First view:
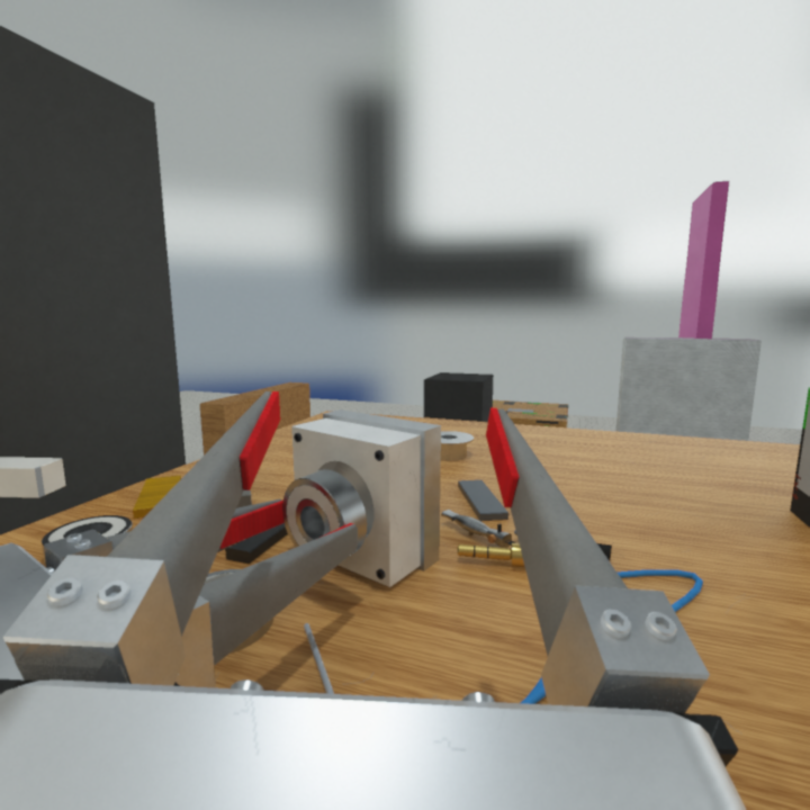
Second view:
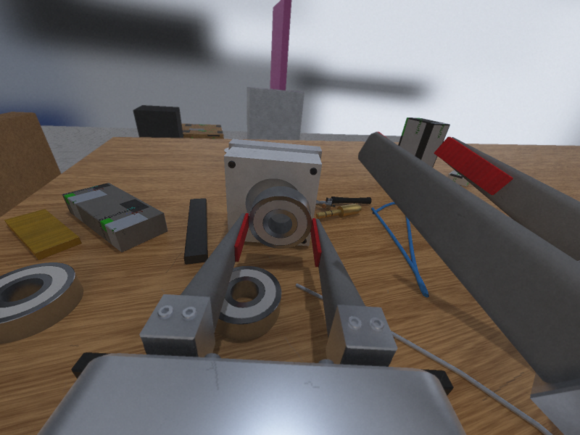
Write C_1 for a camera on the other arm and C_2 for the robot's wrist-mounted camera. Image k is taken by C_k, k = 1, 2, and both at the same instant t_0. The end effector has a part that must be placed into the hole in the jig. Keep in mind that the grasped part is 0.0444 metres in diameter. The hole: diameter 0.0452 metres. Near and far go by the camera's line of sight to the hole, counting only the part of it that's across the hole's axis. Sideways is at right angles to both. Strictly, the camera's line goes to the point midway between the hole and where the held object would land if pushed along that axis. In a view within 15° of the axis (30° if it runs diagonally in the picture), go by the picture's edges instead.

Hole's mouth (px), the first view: (341, 502)
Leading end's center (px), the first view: (333, 512)
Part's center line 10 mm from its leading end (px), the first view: (319, 519)
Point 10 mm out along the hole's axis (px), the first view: (327, 508)
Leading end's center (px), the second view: (281, 213)
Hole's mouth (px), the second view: (274, 205)
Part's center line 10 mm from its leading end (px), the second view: (280, 220)
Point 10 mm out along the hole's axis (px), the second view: (273, 211)
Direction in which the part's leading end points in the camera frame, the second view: [0.01, -0.53, 0.85]
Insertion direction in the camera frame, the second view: [0.01, -0.51, 0.86]
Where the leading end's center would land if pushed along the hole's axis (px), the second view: (281, 206)
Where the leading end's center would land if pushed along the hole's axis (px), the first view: (349, 505)
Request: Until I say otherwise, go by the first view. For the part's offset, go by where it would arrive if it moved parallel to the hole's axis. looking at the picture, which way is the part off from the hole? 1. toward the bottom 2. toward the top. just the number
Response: 1
